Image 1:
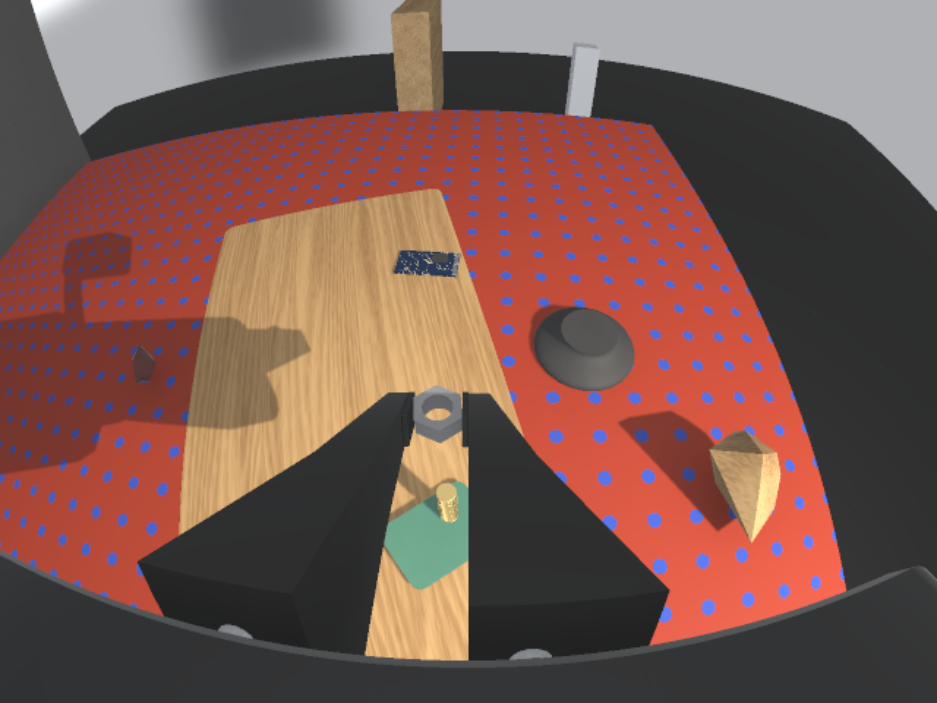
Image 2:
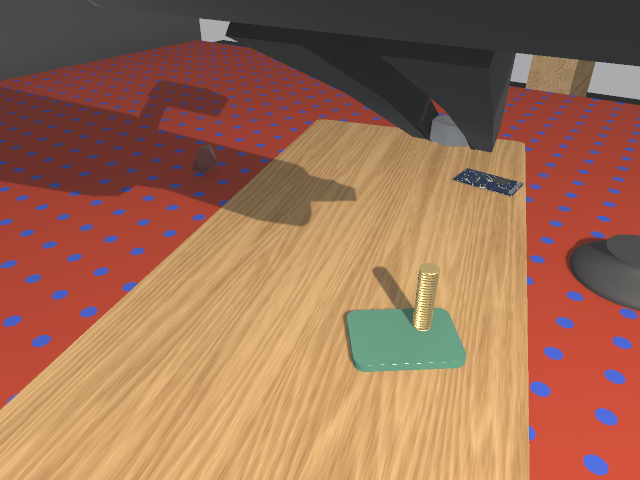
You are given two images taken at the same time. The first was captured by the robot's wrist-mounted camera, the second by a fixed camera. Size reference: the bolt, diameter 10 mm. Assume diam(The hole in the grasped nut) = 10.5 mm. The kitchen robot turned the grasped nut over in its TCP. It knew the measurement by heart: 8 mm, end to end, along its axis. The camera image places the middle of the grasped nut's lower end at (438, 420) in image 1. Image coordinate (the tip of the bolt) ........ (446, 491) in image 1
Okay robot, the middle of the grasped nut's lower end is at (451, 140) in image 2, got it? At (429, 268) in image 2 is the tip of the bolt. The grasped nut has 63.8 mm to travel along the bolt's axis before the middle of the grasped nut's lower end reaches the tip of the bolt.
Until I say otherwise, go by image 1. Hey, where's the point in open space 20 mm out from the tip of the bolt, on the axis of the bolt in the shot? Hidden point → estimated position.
(444, 476)
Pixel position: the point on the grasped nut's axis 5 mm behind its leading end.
(438, 412)
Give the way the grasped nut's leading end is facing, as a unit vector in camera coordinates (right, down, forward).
[0.00, 0.66, 0.75]
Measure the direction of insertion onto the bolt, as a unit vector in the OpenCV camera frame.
[0.00, 0.61, 0.79]
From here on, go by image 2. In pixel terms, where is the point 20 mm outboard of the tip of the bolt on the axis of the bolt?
(435, 233)
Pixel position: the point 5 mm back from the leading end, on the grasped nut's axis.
(453, 128)
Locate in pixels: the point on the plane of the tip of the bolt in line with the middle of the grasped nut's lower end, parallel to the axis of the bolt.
(432, 264)
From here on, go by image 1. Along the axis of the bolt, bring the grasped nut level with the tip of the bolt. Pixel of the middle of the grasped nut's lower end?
(446, 485)
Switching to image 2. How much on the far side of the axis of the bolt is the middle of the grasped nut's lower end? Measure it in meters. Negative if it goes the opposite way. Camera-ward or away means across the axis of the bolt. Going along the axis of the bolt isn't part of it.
+0.0032
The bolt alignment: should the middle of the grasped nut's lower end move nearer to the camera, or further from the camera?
Nearer
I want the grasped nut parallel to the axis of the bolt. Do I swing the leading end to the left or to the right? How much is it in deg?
1.1° right
